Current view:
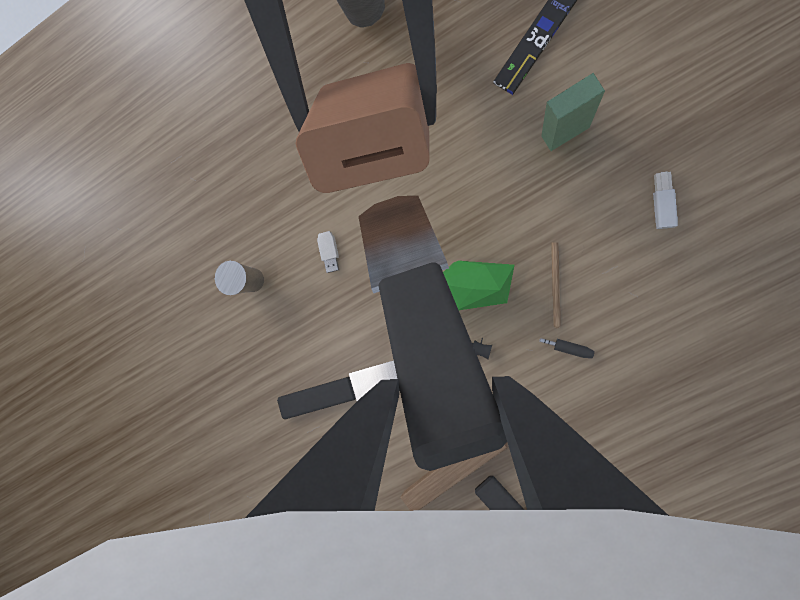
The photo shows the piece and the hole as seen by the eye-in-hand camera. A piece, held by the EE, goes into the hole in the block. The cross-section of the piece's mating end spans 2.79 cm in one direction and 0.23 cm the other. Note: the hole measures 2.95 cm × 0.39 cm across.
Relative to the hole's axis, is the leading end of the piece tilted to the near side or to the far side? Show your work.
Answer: Leading end at (386, 201)
50 mm back along its center line: (402, 254)
If it were straight, that would be at (379, 264)
The difference has a component of 12.6 px to the near side
At about 2.18 px/mm, that's 12.6 / 2.18 = 5.8 mm
Its back end leans asin(5.8 / 50) = 7° that way, so its leading end points to the far side
=> Far side

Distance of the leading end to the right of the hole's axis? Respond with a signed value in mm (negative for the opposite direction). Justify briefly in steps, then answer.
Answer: Leading end at (386, 201), hole at (372, 157)
Gap along the axis ≈ 18.5 mm
Pushed straight in, it lands at (388, 182)
Its miss has a component of 20.0 px right
Scale that way ≈ 2.12 px/mm
Offset = 20.0 / 2.12 = 9.4 mm
=> 9.4

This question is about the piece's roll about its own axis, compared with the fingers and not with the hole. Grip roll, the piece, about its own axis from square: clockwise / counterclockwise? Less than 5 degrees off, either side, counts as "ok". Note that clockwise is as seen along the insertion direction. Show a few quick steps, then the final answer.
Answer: Across its leading end, its midline runs from (374, 205) to (398, 196)
Square in the fingers, that would run from (374, 202) to (399, 199)
So it's rolled about 12° counterclockwise
=> Counterclockwise

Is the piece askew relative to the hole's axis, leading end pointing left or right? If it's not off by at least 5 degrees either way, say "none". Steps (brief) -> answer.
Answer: Leading end at (386, 201)
50 mm back along its center line: (402, 254)
If it were straight, that would be at (379, 264)
The difference has a component of 21.4 px right
At about 2.64 px/mm, that's 21.4 / 2.64 = 8.1 mm
Its back end leans asin(8.1 / 50) = 9° that way, so its leading end points left
=> Left

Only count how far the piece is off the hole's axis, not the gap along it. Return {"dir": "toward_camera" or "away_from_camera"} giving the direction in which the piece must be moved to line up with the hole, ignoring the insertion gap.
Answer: {"dir": "toward_camera"}

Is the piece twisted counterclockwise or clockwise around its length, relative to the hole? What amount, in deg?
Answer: Counterclockwise, 2 degrees
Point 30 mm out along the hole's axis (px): (366, 187)
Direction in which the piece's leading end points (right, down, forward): [-0.14, -0.55, 0.82]
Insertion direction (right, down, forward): [0.04, -0.63, 0.78]
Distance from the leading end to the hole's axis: 14.6 mm
